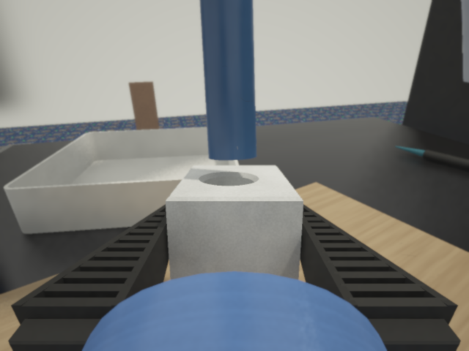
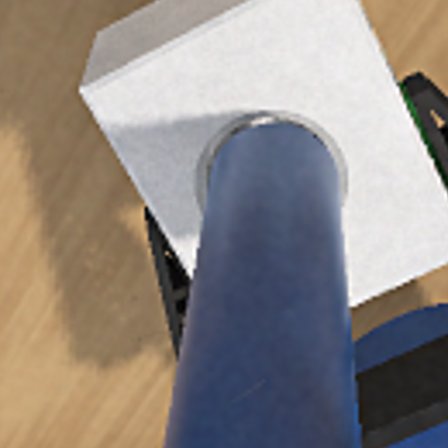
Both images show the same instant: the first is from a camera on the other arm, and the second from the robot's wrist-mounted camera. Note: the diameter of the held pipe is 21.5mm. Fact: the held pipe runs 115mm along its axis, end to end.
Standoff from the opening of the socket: 9.0 mm
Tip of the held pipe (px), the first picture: [232, 157]
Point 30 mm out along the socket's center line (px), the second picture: [277, 256]
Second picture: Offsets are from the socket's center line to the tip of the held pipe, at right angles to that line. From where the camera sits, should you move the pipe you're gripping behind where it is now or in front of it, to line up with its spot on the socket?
Behind
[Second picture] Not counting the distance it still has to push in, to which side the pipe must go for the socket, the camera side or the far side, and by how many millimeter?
To the far side, 3.3 mm.
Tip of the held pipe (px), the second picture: [274, 185]
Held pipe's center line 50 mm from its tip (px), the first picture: [227, 36]
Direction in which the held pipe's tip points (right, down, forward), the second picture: [0.04, -0.49, 0.87]
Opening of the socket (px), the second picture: [271, 184]
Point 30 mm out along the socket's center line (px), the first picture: [228, 108]
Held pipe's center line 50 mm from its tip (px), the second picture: [268, 320]
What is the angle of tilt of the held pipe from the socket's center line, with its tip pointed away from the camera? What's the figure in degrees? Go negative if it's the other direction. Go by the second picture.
1
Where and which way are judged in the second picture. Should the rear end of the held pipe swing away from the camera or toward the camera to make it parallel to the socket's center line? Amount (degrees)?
Away, 1°
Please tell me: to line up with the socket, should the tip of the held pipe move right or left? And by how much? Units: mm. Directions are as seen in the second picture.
Left, 0.5 mm
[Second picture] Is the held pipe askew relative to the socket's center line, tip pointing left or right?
Right
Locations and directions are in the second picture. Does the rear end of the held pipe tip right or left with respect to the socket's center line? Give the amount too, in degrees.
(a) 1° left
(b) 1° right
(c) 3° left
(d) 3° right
c
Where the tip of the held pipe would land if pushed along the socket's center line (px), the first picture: [232, 176]
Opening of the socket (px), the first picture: [228, 178]
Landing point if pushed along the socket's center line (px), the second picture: [272, 166]
